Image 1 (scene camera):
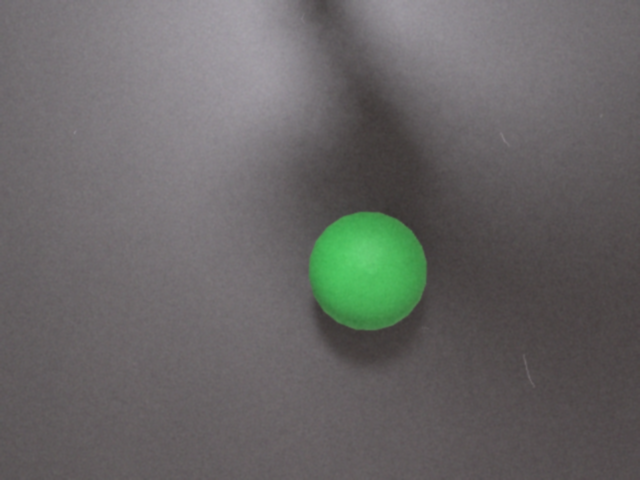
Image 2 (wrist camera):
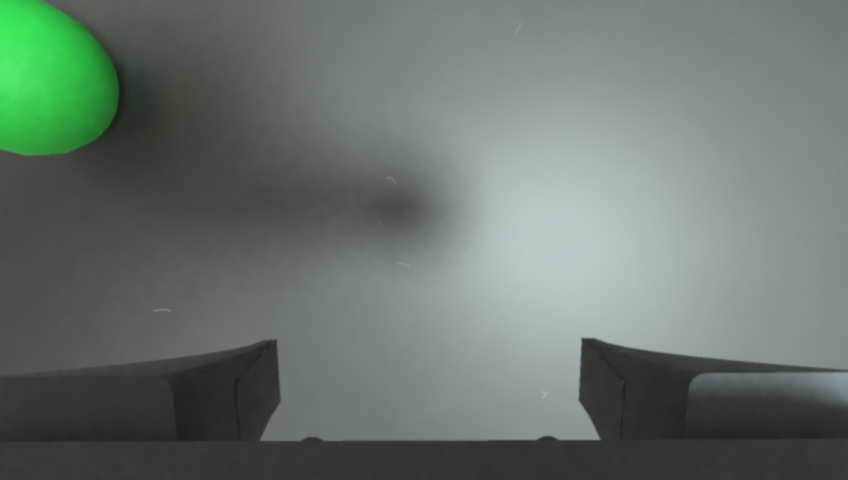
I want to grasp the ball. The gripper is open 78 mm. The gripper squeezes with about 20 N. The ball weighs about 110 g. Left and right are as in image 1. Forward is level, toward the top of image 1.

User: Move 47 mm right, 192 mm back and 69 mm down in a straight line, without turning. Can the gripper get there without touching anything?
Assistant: Yes.
